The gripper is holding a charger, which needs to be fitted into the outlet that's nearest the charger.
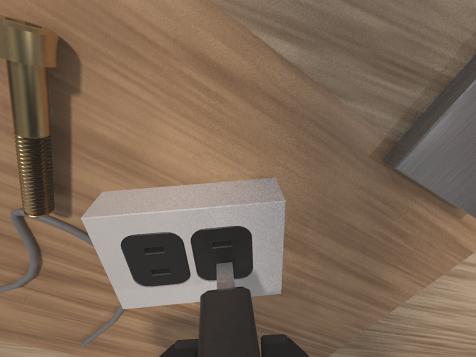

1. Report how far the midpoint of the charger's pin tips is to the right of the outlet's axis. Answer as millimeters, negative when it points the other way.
+0.8

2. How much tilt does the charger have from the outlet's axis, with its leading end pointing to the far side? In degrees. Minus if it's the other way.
-2

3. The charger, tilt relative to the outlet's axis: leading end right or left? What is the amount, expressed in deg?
left, 2°

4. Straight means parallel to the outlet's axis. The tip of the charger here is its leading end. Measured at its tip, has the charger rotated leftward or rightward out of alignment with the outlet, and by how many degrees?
Leftward, 2°

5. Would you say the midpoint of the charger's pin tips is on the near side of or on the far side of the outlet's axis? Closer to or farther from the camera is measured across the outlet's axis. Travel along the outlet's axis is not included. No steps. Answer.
far side

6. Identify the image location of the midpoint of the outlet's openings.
(223, 255)

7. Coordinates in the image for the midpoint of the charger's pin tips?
(225, 274)

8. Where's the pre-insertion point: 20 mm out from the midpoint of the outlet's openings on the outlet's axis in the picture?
(224, 299)

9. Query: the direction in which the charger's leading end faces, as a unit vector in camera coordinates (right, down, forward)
[-0.09, -0.50, 0.86]

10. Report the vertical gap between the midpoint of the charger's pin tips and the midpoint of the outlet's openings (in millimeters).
5.7 mm

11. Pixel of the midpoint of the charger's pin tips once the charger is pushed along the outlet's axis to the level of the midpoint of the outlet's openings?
(225, 263)
